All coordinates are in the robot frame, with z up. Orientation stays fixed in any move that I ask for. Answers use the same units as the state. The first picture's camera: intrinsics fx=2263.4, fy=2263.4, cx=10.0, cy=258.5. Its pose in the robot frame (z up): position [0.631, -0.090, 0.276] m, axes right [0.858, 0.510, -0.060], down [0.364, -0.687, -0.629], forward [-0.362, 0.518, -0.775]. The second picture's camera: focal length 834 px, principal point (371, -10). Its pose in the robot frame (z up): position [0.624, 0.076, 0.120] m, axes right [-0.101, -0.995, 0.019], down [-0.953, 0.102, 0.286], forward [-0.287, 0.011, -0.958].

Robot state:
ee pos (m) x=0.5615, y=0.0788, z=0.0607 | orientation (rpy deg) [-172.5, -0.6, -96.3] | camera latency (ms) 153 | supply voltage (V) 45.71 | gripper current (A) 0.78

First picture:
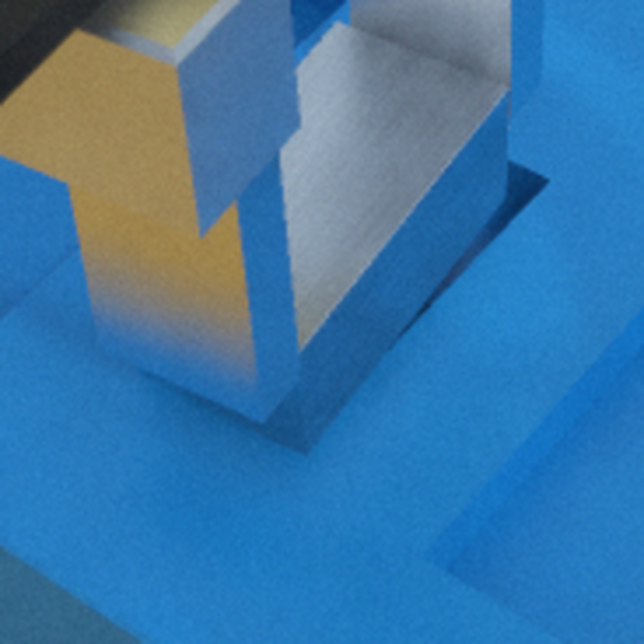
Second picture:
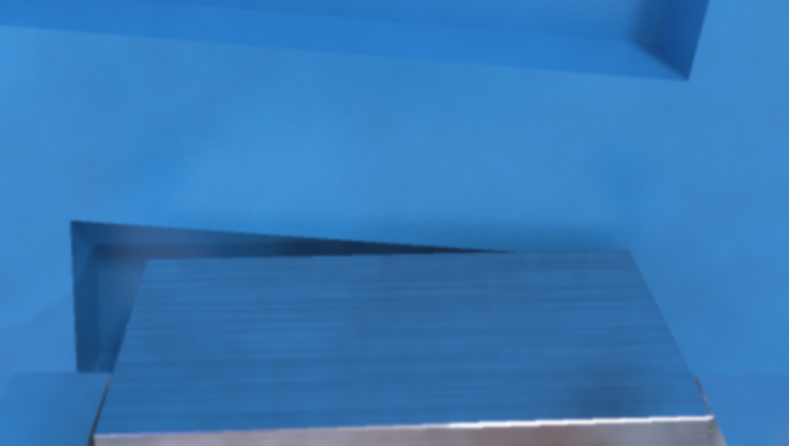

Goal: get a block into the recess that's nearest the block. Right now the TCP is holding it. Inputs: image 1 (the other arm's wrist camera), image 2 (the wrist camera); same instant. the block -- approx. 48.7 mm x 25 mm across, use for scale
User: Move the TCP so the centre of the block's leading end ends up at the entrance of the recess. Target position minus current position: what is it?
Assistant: x=0.0006, y=0.0093, z=-0.0028
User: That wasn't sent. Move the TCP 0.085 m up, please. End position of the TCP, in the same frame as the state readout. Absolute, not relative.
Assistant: x=0.5615, y=0.0788, z=0.1457
